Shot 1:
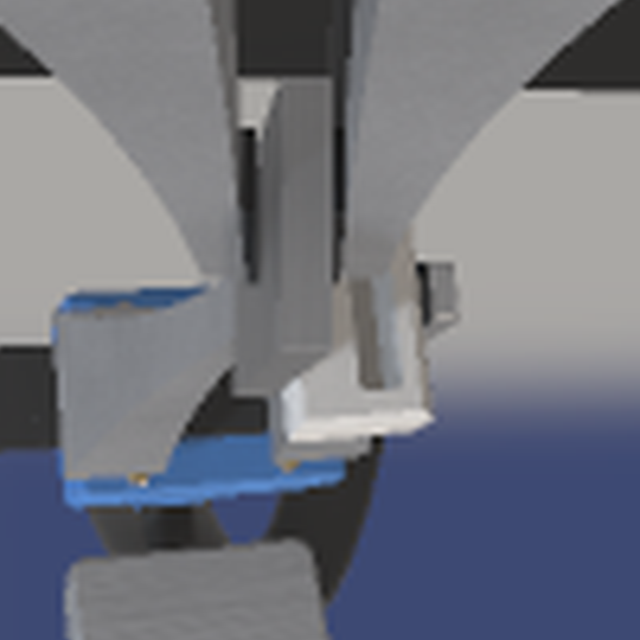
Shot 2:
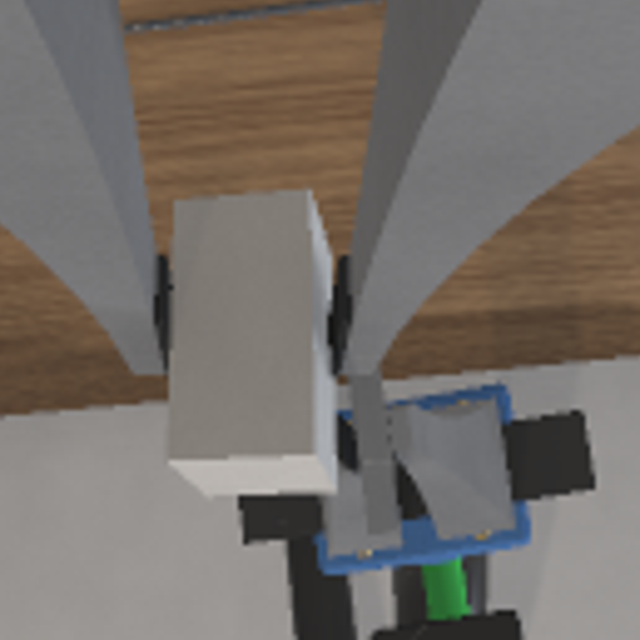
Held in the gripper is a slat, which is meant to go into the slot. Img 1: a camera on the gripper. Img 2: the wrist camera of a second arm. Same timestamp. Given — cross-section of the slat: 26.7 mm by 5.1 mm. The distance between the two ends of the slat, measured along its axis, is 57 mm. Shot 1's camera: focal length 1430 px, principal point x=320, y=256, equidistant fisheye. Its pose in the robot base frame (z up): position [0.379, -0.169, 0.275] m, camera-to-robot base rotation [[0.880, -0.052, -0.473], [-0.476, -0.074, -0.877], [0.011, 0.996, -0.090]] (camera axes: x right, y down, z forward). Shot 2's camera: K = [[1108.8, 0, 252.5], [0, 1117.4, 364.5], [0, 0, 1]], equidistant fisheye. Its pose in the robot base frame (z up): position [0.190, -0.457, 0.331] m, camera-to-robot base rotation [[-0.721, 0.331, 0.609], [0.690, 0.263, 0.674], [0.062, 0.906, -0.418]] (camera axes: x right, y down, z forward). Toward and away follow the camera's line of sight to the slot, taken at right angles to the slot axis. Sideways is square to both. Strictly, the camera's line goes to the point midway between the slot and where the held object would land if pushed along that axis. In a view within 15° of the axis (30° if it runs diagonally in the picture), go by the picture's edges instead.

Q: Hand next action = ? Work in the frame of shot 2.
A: Tilt the slat's rear end 4° right, pivoting on its tip. Roll it 6° counterclockwise, as seen from its rear end. Move the slat 14.9 mm left and 6.6 mm away from the camera. Then push it straight in.

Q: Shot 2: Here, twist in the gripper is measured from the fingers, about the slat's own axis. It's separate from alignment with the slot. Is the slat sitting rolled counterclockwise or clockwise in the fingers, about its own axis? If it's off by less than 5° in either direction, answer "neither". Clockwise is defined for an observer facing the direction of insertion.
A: neither
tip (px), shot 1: x=253, y=297
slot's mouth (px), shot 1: x=371, y=289
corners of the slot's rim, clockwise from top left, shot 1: x=339, y=193, x=382, y=190, x=404, y=387, x=360, y=391
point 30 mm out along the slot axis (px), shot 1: x=398, y=246
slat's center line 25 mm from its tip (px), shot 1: x=272, y=266
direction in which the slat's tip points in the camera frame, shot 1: [-0.14, 0.17, 0.98]
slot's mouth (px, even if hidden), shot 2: x=254, y=375
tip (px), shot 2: x=364, y=377
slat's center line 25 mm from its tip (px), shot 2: x=368, y=424
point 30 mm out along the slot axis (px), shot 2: x=286, y=426
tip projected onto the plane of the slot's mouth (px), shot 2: x=362, y=370
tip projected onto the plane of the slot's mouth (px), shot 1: x=253, y=301

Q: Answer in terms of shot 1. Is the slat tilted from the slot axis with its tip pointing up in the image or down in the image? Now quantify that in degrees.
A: 1° up
